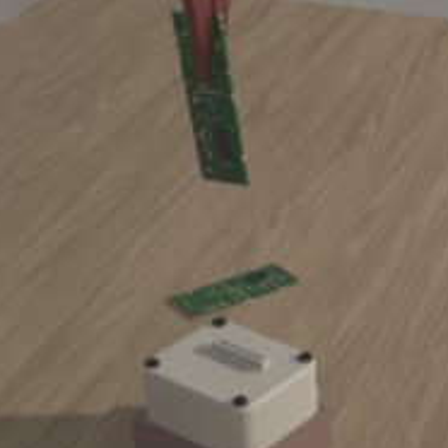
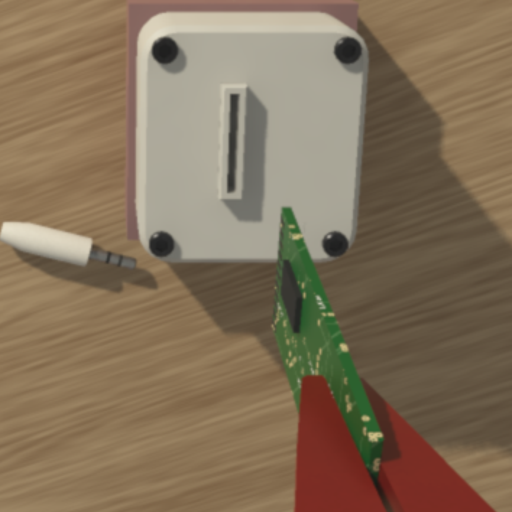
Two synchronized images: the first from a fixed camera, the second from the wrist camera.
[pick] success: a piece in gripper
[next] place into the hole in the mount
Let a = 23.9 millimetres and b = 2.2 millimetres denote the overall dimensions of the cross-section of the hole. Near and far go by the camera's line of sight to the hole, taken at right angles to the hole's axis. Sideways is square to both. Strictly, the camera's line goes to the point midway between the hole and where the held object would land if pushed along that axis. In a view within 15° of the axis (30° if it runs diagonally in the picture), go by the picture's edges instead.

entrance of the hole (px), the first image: [240, 349]
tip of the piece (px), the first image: [225, 182]
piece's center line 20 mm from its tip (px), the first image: [216, 131]
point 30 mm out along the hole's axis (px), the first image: [237, 285]
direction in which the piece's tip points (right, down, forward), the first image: [0.10, 0.83, 0.56]
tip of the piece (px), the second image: [281, 267]
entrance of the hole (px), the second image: [233, 144]
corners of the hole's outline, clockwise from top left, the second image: [230, 93], [239, 93], [236, 193], [226, 193]
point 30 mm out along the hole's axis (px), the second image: [249, 178]
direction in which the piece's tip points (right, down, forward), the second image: [-0.02, -0.43, 0.90]
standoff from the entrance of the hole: 73.6 mm
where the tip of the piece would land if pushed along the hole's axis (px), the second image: [232, 159]
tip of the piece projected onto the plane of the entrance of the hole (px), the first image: [234, 346]
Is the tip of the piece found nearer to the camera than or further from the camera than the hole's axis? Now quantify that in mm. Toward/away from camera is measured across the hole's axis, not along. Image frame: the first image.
2.4 mm further
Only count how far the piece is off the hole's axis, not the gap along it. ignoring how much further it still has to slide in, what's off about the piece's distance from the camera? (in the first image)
it's too far
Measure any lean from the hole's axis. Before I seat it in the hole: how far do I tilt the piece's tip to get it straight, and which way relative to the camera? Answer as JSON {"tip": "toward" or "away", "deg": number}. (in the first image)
{"tip": "away", "deg": 5}
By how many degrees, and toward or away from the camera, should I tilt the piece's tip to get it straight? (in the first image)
5 degrees, away from the camera.
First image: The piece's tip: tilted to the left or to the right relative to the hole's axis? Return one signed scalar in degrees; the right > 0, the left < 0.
7
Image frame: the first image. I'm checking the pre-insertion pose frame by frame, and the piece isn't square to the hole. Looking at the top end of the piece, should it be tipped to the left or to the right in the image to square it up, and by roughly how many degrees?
To the right, about 7°
